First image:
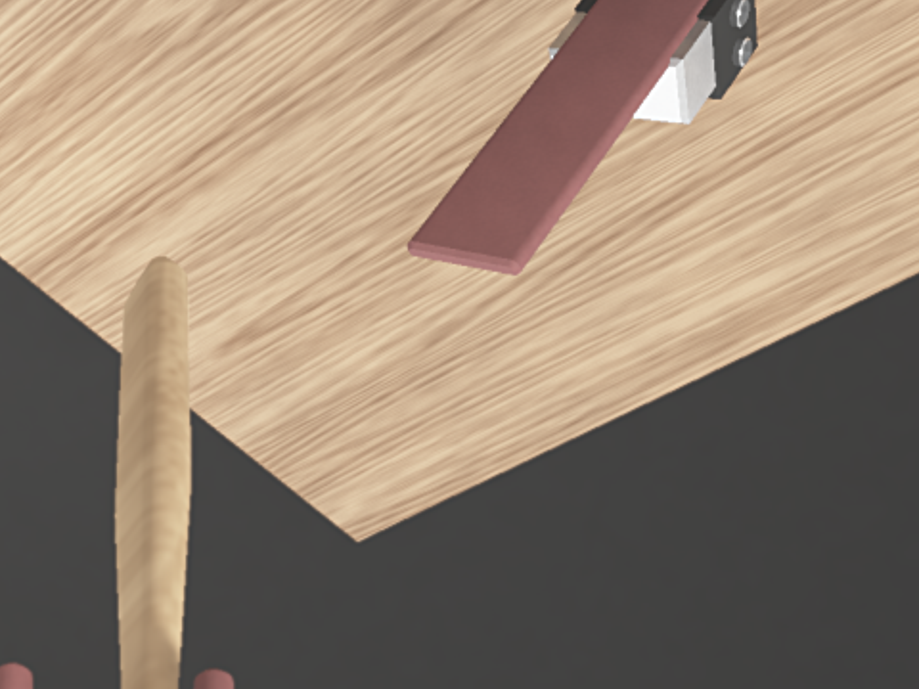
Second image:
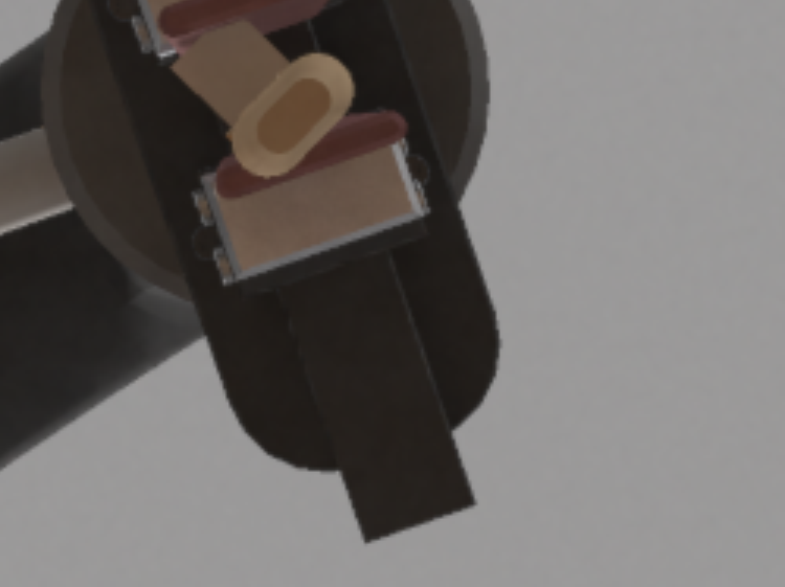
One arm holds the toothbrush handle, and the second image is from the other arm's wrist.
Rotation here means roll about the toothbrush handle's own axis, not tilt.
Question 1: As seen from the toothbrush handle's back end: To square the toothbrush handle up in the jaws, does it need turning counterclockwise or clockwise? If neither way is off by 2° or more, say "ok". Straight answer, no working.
Counterclockwise

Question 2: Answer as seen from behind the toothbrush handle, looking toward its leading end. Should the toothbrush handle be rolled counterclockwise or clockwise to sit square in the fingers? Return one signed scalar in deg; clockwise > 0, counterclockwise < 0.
-27
